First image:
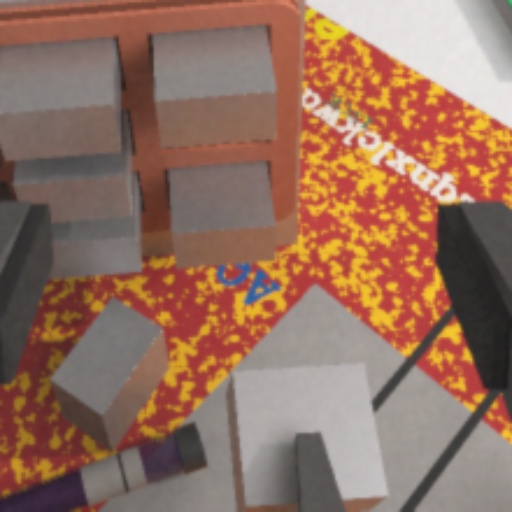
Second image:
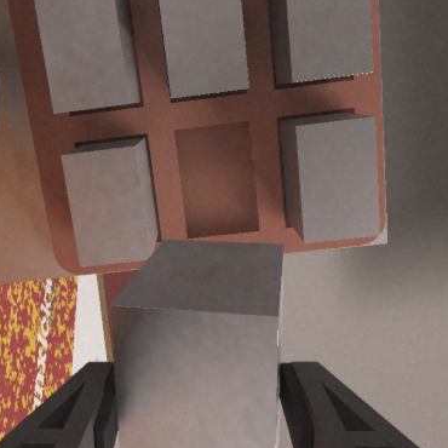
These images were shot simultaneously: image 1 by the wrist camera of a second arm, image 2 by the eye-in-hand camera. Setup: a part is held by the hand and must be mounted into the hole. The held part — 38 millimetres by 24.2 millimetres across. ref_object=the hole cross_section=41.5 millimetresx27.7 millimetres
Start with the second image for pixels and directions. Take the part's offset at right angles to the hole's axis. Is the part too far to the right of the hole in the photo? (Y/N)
N
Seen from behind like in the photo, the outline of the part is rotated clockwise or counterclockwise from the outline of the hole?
clockwise
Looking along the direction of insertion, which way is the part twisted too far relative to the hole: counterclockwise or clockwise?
clockwise
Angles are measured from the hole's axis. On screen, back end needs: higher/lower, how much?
Higher, 2°
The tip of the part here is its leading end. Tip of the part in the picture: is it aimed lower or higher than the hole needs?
higher
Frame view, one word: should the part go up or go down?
up
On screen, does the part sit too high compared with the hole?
No
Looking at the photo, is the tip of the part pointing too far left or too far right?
It's pointing too far right.
